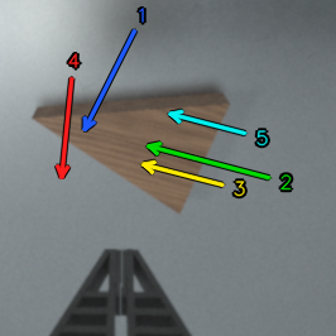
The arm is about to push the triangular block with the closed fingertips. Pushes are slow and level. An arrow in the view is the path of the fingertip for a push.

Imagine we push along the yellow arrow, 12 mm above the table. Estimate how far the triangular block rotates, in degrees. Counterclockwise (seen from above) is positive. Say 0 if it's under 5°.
-21
